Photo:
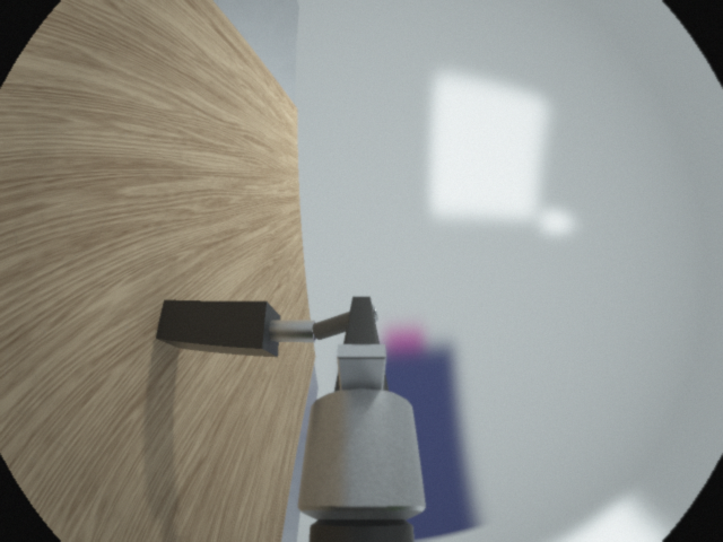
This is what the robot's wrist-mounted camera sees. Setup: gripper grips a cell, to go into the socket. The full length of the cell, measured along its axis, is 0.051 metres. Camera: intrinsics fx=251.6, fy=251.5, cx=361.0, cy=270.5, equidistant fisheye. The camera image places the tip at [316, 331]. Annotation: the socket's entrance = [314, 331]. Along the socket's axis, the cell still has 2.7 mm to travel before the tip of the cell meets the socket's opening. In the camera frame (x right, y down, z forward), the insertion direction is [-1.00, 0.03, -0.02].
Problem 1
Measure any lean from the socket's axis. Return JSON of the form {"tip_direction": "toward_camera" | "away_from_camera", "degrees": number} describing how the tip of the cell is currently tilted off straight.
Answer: {"tip_direction": "away_from_camera", "degrees": 18}
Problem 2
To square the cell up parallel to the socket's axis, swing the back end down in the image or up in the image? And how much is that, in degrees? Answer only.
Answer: Down, 16 degrees
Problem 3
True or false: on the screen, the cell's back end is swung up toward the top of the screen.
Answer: True
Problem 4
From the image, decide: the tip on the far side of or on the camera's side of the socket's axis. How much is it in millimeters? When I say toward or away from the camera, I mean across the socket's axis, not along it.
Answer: Can't tell exactly from this view: somewhere between 14.0 mm to the camera's side and 9.0 mm to the far side. A closer look or another angle would help.
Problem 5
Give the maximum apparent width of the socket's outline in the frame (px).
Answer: 18 px
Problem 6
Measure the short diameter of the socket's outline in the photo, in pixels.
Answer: 3 px
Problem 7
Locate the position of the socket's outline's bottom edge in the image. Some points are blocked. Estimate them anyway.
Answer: [314, 340]
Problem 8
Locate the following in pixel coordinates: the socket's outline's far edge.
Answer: [316, 331]
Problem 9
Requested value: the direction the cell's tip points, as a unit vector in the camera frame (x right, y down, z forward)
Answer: [-0.91, 0.36, 0.21]
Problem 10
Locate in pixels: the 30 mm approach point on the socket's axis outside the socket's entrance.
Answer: [351, 330]
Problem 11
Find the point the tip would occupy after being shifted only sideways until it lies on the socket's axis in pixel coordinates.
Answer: [317, 331]
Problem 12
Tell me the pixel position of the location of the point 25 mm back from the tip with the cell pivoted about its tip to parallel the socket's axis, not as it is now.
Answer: [348, 331]
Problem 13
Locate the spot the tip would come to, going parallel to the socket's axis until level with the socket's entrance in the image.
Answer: [313, 331]
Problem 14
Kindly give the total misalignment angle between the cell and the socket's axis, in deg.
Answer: 23 degrees
